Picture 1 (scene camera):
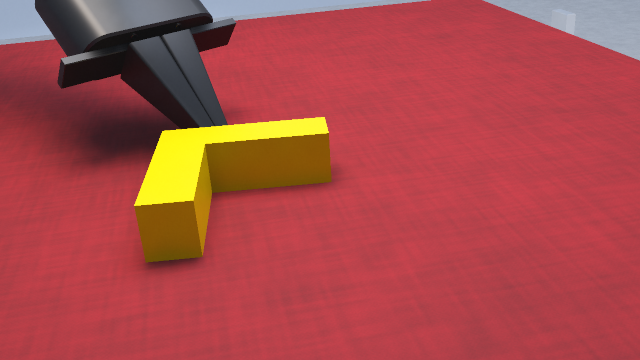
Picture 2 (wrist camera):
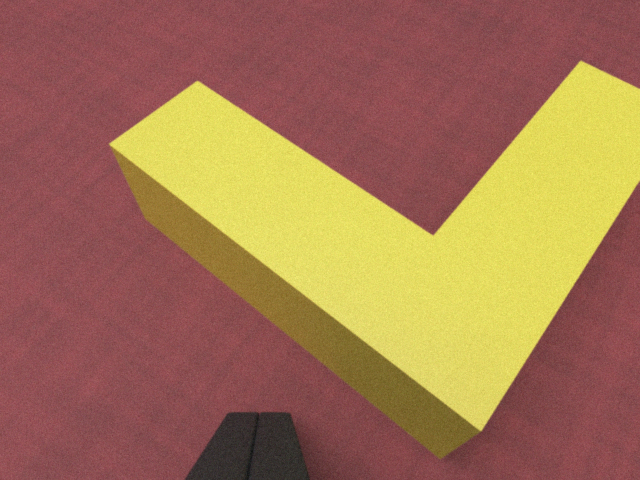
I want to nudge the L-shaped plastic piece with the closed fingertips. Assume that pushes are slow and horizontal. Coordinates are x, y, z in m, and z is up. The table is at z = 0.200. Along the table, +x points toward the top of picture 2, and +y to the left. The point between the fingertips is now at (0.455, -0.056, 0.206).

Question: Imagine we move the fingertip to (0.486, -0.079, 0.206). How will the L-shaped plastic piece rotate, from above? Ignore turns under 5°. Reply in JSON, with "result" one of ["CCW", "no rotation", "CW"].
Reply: {"result": "no rotation"}

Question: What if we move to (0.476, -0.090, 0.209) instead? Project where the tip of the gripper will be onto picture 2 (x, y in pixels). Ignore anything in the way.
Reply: (411, 328)
